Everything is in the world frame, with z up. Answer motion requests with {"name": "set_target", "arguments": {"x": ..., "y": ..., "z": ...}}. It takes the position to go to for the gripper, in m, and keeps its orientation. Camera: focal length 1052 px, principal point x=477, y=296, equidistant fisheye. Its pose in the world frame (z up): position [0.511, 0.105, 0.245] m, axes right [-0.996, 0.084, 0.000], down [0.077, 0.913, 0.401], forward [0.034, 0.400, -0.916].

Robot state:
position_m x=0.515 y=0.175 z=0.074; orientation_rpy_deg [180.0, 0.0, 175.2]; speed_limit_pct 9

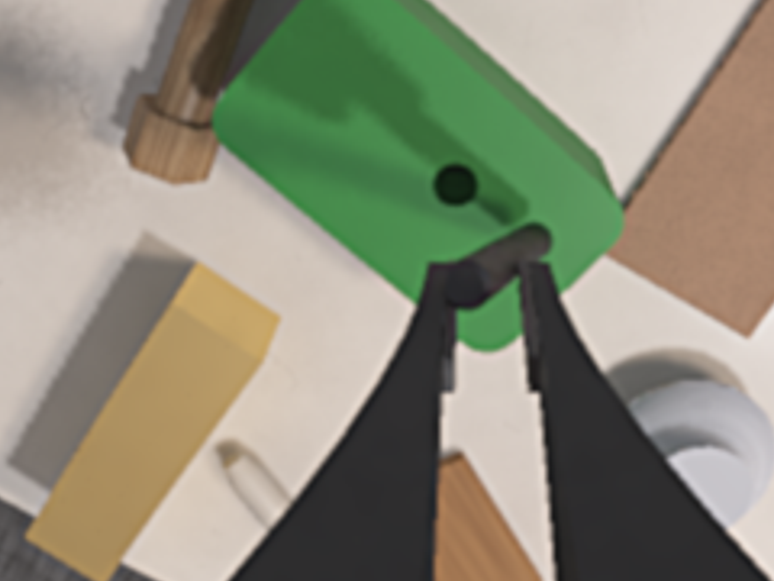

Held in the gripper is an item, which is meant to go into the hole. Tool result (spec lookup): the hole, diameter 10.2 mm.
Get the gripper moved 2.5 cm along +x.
{"name": "set_target", "arguments": {"x": 0.540, "y": 0.175, "z": 0.074}}

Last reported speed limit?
9%
